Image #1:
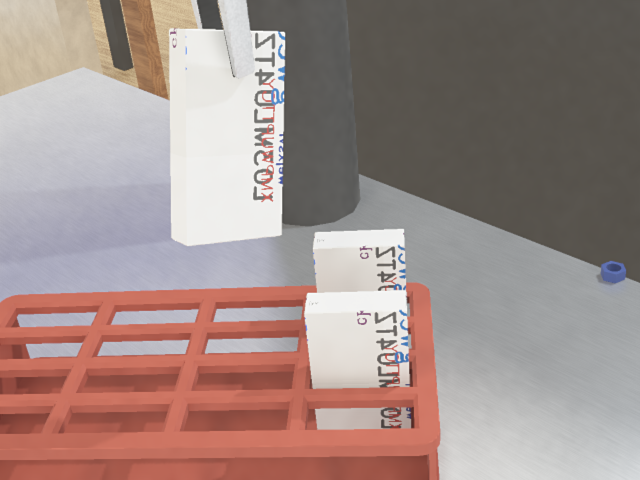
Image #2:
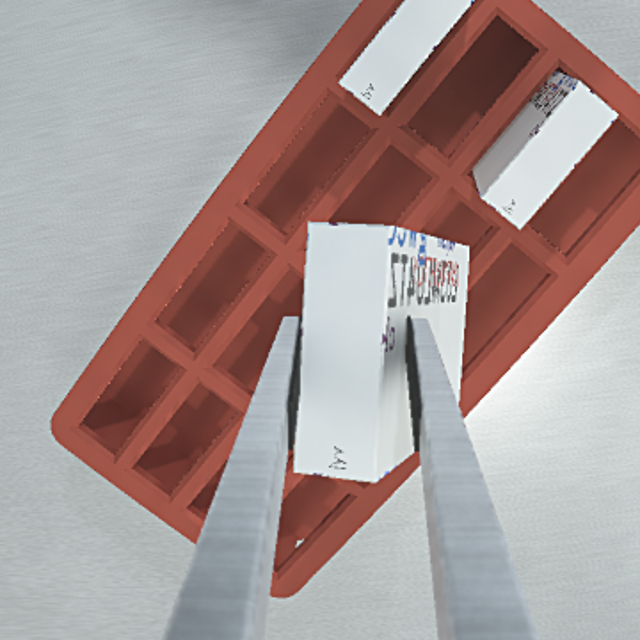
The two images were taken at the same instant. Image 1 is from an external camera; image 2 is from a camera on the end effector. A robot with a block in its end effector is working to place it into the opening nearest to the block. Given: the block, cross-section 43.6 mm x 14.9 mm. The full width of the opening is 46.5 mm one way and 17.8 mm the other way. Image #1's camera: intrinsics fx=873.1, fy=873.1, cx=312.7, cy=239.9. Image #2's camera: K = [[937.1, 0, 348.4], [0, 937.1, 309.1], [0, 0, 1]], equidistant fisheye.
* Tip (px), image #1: (227, 237)
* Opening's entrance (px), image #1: (243, 374)
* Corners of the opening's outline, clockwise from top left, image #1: (197, 363), (294, 360), (291, 386), (190, 388)
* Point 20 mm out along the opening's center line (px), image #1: (237, 340)
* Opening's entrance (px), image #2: (427, 264)
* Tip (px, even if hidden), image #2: (435, 330)
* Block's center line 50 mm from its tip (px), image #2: (388, 341)
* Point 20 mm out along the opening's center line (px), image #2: (427, 280)
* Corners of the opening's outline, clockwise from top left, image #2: (451, 194), (493, 228), (404, 331), (363, 299)
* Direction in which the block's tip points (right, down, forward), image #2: [0.28, -0.02, 0.96]
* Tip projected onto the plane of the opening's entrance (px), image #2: (434, 257)
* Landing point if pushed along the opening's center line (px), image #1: (249, 374)
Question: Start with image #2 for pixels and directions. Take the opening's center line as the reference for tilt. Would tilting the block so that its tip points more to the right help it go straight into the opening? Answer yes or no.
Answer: no
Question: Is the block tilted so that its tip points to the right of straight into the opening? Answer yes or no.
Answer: yes
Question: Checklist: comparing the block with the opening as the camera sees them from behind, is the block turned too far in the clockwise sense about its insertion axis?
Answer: No
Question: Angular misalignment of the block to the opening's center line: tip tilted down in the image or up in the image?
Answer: Down
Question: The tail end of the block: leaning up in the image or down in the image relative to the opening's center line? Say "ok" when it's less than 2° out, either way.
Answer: Up
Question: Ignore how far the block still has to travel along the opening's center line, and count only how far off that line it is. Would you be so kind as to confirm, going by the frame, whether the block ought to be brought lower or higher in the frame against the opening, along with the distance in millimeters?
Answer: Lower, 2.2 mm
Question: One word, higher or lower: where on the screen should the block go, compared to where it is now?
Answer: lower
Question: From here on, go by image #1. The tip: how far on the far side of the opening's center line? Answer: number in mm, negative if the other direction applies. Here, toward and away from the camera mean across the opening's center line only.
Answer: -1.0
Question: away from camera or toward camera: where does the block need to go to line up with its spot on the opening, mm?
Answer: away from camera, 1.0 mm
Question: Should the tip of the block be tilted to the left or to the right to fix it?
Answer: The tip should be tilted to the right.
